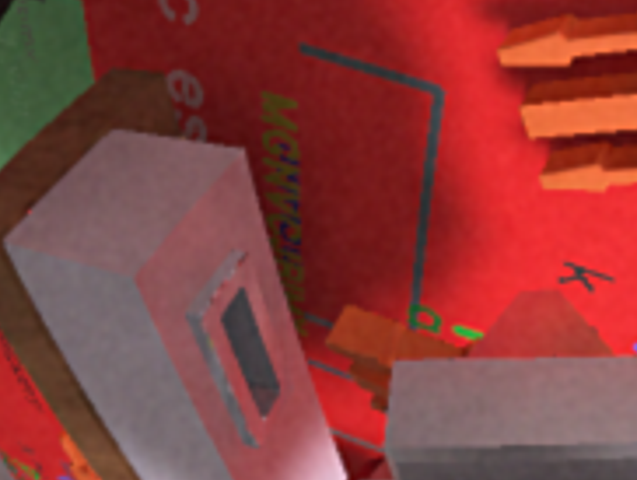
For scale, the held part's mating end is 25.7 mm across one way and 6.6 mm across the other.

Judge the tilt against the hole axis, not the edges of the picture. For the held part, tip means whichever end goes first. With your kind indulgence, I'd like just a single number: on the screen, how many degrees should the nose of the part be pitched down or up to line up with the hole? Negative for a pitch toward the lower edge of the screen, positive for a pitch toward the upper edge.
-7°
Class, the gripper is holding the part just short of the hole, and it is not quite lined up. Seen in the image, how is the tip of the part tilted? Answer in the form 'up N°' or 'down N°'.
up 7°
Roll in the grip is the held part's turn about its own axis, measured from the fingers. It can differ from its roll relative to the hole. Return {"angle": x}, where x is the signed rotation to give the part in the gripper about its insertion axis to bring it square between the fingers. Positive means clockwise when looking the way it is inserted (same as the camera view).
{"angle": 14}
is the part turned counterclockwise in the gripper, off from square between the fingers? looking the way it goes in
yes
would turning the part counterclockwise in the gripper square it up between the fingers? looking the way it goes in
no
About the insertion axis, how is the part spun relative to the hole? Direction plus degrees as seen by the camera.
CCW 15°
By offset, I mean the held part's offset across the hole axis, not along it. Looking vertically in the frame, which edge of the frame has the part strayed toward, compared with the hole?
The top edge
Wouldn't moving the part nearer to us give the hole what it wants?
No
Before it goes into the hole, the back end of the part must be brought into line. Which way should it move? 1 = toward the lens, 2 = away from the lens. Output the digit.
2
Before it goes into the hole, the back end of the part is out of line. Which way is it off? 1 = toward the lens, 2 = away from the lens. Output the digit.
1
